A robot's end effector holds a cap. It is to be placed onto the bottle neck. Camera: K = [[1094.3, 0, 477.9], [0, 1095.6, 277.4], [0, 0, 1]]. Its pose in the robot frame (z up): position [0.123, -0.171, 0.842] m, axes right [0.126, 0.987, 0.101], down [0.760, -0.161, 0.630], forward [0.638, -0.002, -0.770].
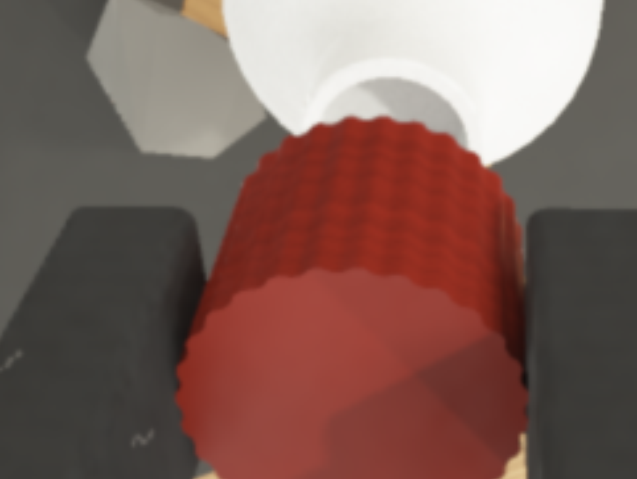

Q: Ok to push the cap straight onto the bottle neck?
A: Yes. It's lined up and straight, so push it straight on.

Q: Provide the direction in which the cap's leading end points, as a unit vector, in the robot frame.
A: [0.07, 0.10, -0.99]

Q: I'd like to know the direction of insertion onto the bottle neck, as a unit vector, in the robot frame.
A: [0.07, 0.10, -0.99]

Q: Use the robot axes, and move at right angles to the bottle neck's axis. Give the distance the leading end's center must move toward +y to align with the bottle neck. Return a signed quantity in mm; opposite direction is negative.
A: 0.0

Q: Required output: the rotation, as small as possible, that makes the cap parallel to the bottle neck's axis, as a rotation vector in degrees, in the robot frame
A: [0, 0, 0]

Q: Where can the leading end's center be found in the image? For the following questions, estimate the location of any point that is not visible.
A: (377, 244)

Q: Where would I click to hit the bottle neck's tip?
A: (392, 147)

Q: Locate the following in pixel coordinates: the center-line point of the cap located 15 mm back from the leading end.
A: (363, 345)

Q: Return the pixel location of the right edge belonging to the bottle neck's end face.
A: (480, 161)

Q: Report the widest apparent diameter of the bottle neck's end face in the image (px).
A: 181

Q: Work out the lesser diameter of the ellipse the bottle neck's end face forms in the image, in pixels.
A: 158

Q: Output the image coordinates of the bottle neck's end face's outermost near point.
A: (403, 65)

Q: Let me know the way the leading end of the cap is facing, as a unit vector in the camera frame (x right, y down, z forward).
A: [0.01, -0.58, 0.81]

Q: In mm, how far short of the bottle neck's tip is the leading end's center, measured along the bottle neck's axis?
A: 19.2 mm

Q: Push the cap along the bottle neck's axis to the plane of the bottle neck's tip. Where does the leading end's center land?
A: (392, 145)

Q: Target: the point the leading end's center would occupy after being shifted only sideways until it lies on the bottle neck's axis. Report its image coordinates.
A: (377, 246)
